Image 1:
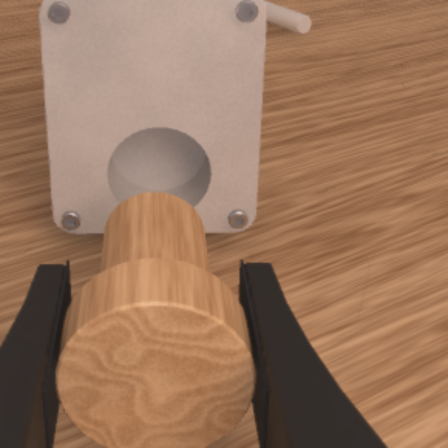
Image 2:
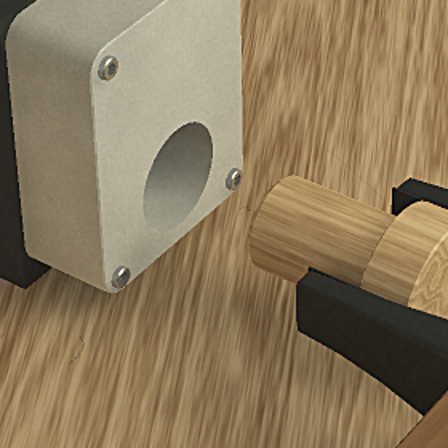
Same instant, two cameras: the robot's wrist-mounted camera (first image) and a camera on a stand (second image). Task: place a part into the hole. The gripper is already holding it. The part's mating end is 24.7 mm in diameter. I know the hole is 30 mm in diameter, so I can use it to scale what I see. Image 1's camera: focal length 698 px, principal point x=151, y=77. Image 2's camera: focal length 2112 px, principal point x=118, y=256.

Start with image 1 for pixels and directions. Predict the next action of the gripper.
It's lined up and straight, so guide it straight in.
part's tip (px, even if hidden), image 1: x=154, y=231
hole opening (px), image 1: x=159, y=174
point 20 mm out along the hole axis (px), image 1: x=160, y=211
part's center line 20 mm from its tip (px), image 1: x=154, y=282
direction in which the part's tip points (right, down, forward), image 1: [0.00, -0.36, 0.93]
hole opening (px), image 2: x=178, y=177
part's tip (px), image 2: x=271, y=219
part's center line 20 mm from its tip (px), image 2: x=340, y=248
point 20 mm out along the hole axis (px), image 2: x=242, y=204
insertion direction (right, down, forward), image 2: [-0.79, -0.36, 0.50]
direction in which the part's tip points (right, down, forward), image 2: [-0.79, -0.36, 0.50]
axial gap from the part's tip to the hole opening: 29.9 mm
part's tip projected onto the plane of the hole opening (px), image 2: x=174, y=178
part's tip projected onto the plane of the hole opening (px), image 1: x=153, y=172
